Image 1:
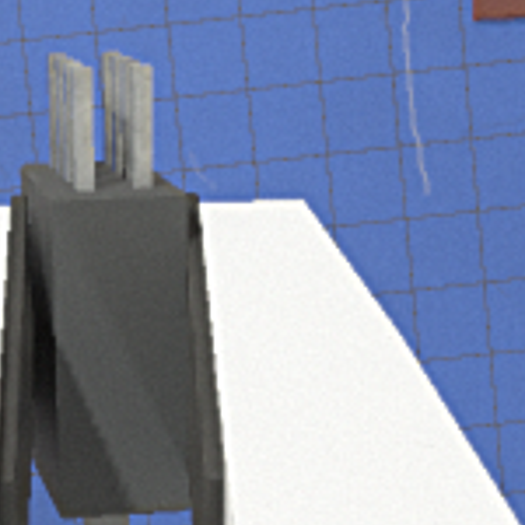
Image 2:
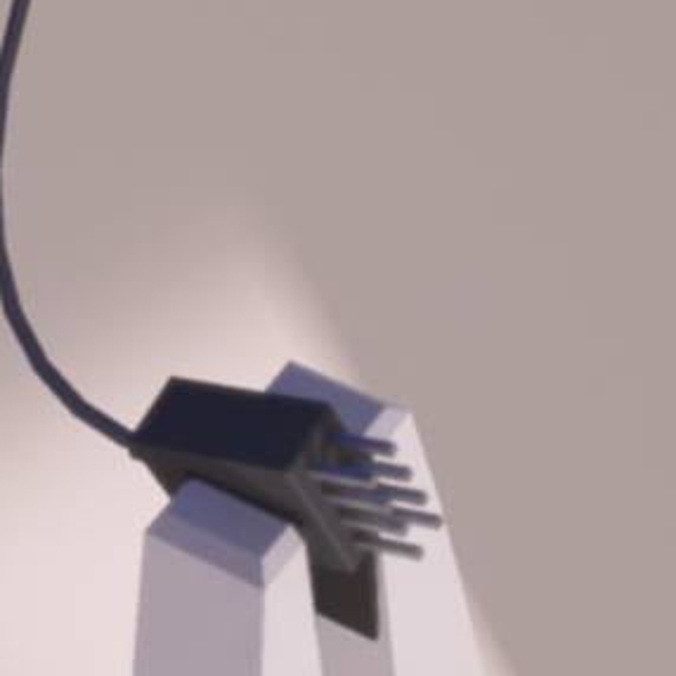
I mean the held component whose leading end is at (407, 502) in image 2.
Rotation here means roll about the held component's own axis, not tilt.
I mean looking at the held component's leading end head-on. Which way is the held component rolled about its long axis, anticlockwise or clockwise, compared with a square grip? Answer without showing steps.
Anticlockwise
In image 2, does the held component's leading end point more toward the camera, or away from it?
Toward
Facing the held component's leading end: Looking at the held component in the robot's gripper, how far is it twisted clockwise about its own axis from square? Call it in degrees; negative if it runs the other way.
-9.2
